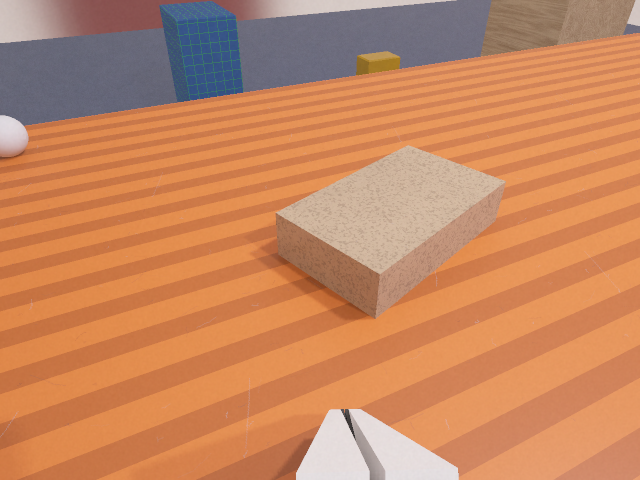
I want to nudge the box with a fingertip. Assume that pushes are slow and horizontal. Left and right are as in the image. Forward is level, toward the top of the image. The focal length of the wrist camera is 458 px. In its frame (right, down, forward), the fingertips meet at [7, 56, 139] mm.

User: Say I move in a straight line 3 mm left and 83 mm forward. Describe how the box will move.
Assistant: It slides, and turns clockwise by about 10° (seen from above).
